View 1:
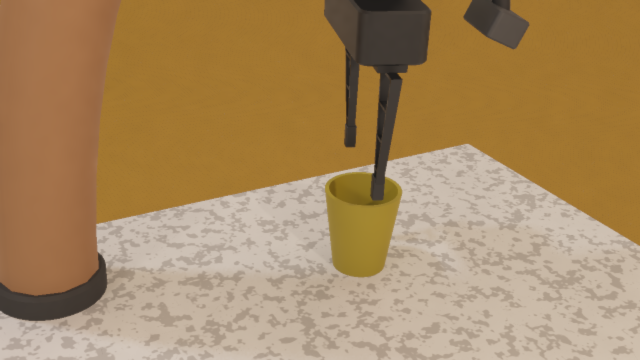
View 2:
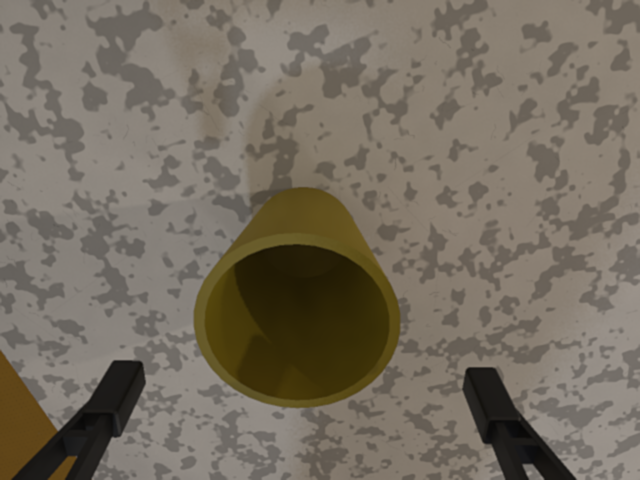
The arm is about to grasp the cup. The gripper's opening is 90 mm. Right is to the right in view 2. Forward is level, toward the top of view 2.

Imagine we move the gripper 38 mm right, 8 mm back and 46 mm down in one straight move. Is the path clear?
No.
